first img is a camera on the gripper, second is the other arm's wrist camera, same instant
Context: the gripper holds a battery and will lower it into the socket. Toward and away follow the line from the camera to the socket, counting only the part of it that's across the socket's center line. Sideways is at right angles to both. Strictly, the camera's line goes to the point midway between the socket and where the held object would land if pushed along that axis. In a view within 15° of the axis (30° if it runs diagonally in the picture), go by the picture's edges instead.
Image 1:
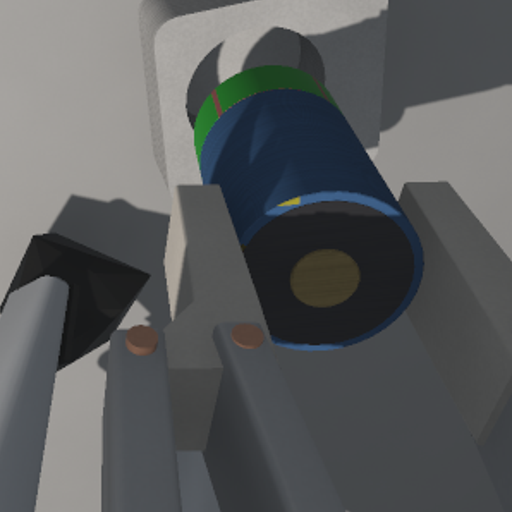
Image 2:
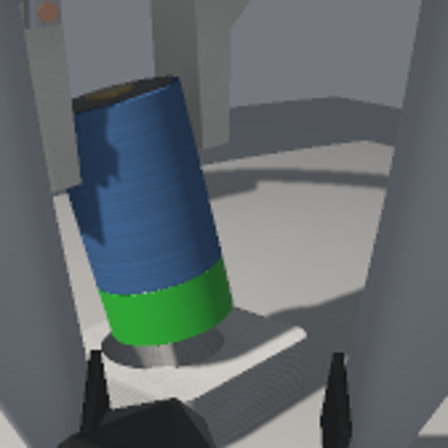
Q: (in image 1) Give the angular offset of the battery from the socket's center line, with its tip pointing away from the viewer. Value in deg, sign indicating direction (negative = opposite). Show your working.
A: If it were straight, the battery would be seen about 36° from end-on
It's seen about 26° from end-on
Its back end leans 36 - 26 = 10° toward the viewer, so its tip points away from the viewer
So: 10
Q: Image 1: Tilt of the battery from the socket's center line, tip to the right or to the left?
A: Right
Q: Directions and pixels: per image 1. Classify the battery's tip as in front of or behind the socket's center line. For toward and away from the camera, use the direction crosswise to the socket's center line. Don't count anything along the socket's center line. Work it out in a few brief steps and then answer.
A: Image 1: tip at (265, 131), socket at (255, 93)
Image 2: tip at (172, 315), socket at (162, 341)
Let g be the gap along the axis, d the offset away from image 1's camera, and s the offset to the right in image 1
s ≈ -3.2 mm
In image 1 it looks 8.7 mm out along the axis: 0.55 g + 0.83 d + 0.01 s = 8.7
In image 2 it looks 6.6 mm out along the axis: 0.9 g - 0.14 d + 0.4 s = 6.6
Solving: g = 9.4 mm, d = 4.3 mm
So: Behind
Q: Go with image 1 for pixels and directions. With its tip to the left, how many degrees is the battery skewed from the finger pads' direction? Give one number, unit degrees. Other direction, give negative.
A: -6
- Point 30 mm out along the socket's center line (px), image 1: (300, 157)
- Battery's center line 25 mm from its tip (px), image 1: (285, 180)
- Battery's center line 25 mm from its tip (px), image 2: (148, 229)
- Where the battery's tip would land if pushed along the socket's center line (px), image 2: (174, 347)
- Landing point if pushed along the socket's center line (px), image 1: (252, 112)
